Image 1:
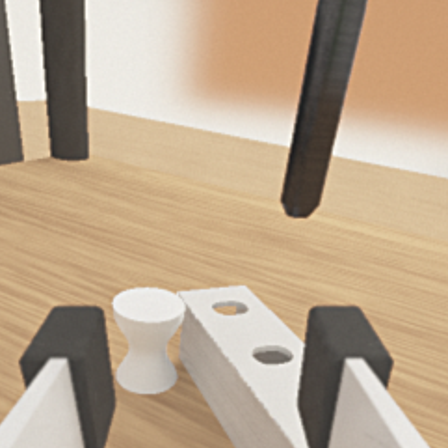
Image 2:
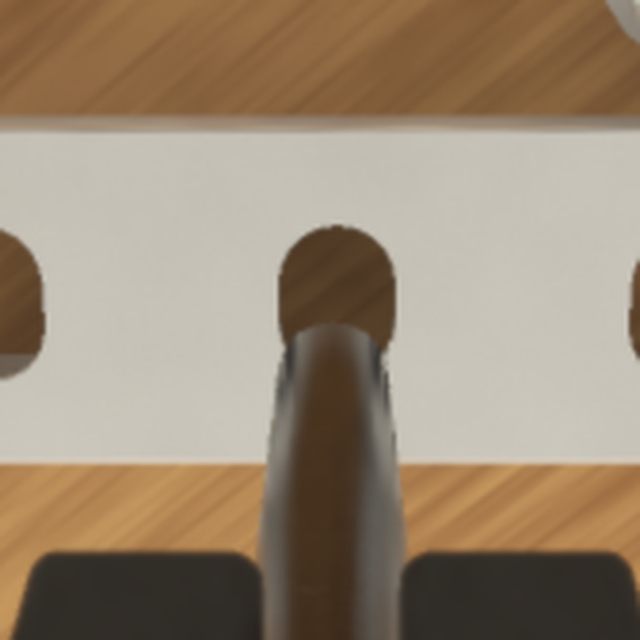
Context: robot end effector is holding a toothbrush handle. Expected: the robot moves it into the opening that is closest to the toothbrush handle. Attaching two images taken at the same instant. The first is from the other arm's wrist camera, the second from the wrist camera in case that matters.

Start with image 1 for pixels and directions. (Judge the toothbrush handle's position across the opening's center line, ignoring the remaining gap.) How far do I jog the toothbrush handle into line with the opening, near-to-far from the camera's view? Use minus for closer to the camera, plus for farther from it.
+1.9 mm
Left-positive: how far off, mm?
1.7 mm
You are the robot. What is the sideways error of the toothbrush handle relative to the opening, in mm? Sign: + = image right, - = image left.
-1.7 mm
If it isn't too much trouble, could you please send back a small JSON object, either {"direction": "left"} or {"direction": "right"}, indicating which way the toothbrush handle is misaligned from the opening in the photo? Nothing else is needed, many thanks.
{"direction": "left"}
